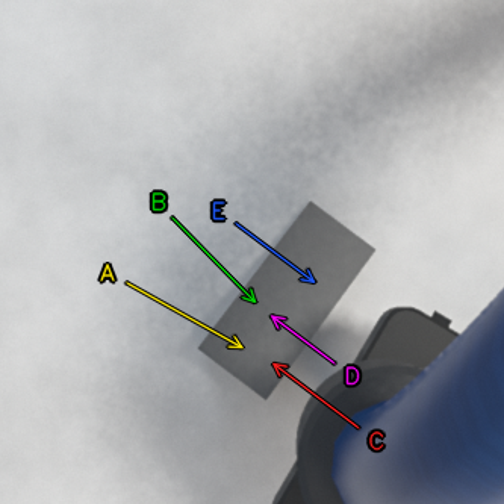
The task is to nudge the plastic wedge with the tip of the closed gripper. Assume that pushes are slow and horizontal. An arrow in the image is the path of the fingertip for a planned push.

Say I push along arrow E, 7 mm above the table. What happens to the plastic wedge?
It slides, and turns clockwise by about 35° (seen from above).
